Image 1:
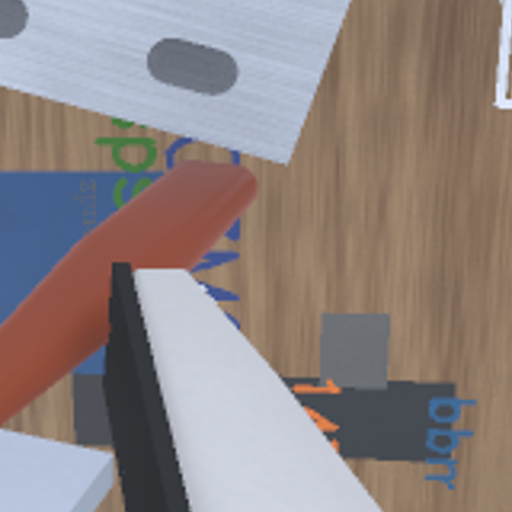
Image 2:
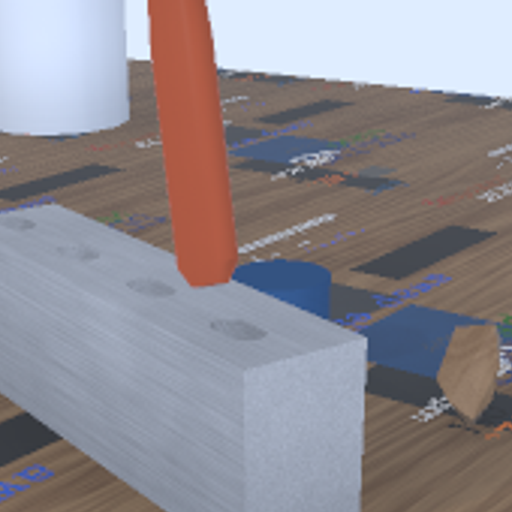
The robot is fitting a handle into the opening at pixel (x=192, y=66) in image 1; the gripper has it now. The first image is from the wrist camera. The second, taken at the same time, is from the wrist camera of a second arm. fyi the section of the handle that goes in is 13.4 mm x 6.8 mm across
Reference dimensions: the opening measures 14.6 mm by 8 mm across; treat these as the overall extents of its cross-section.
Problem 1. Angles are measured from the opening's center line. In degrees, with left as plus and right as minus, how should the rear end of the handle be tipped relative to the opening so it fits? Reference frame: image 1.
-16°
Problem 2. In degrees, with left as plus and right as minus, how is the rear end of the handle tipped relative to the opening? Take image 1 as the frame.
+16°
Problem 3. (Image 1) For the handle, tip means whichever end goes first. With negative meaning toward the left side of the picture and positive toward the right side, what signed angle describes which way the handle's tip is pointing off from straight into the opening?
+16°
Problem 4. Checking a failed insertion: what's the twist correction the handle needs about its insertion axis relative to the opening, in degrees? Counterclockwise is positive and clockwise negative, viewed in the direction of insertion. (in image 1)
-18°
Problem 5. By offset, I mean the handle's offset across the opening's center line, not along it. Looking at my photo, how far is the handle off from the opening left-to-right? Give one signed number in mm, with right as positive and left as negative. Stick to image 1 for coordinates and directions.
+2.4 mm
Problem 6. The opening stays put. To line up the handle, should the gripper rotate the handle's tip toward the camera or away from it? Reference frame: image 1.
Rotate the tip 14° toward the camera.
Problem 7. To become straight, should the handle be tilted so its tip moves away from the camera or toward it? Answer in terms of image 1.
It should be tilted so its tip moves toward the camera.
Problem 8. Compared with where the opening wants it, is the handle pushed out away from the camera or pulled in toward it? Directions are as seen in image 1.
Pushed out
